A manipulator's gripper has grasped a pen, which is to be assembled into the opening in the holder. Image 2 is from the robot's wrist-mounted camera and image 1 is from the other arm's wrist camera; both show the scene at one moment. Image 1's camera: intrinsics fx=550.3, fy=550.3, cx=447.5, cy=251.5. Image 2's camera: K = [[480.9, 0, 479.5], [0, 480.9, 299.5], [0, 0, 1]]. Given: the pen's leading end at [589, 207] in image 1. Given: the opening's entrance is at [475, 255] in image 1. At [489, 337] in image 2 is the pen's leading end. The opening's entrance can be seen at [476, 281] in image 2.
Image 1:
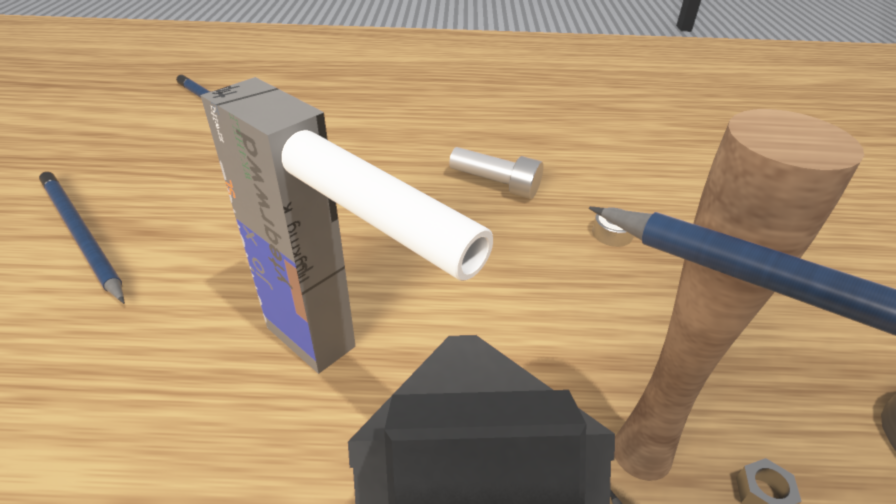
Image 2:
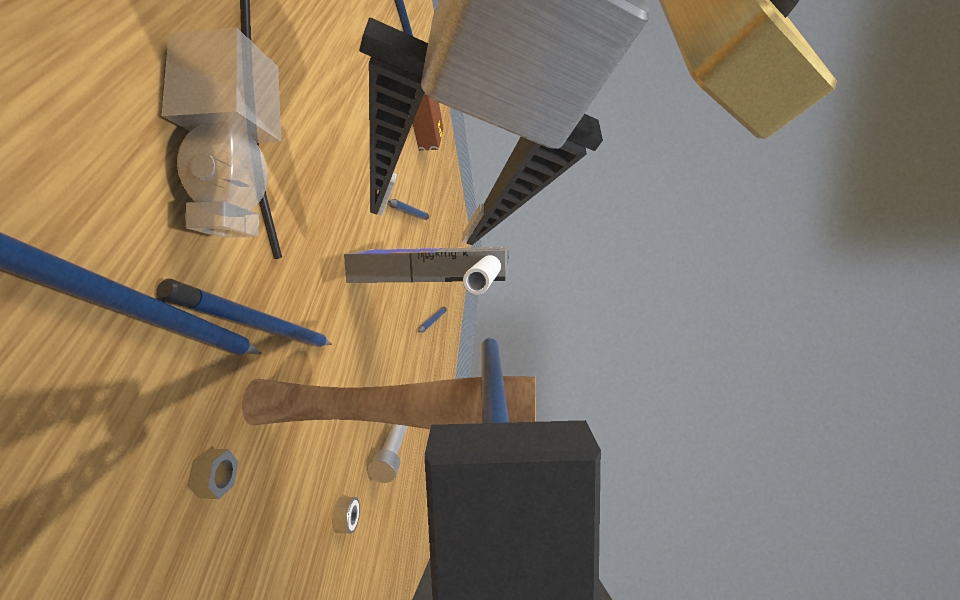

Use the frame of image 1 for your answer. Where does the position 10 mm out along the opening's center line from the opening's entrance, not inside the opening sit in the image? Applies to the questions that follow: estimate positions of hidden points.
[508, 275]

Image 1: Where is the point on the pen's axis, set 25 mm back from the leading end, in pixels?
[690, 242]

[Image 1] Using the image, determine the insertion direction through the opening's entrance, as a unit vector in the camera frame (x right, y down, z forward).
[-0.74, -0.45, 0.50]

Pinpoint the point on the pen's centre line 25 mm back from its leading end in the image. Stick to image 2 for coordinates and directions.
[490, 352]

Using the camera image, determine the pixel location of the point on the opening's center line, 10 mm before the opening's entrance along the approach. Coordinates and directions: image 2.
[473, 284]

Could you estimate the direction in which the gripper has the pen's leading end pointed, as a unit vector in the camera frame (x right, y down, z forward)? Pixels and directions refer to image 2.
[0.00, -0.18, 0.98]

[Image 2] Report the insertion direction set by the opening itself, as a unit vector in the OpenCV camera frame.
[0.12, -0.18, 0.98]

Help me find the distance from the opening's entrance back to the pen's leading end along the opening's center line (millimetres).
14.1

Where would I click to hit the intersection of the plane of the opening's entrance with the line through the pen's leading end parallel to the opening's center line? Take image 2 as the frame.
[492, 330]

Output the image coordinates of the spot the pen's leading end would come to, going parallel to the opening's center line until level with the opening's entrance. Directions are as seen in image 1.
[542, 185]

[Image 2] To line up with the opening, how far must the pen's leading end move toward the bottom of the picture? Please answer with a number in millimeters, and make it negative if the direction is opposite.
-26.1

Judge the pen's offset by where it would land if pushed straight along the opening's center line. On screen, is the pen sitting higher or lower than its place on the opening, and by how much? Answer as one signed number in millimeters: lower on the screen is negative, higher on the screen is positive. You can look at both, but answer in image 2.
-26.1 mm

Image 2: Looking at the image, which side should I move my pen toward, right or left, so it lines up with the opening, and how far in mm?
Left, 8.3 mm

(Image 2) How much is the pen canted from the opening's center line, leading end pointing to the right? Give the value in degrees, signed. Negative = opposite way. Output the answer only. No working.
-7

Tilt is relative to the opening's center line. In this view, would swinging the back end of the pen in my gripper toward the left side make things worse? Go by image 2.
No

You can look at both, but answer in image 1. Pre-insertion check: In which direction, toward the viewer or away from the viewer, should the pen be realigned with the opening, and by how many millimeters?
Toward the viewer, 14.6 mm

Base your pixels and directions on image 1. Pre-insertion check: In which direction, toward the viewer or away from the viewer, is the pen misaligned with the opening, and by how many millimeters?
Away from the viewer, 14.6 mm
